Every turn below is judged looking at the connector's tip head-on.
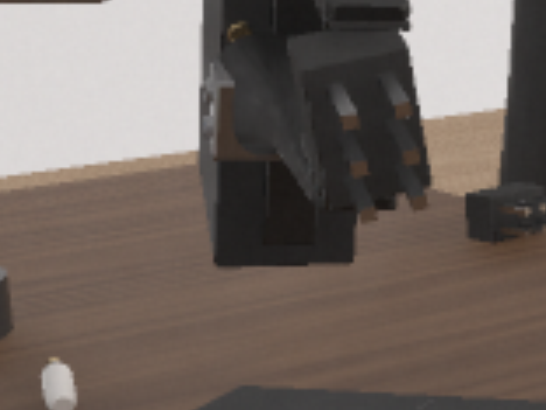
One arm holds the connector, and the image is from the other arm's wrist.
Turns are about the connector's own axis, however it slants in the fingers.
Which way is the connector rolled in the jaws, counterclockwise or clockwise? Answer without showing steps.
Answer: Counterclockwise
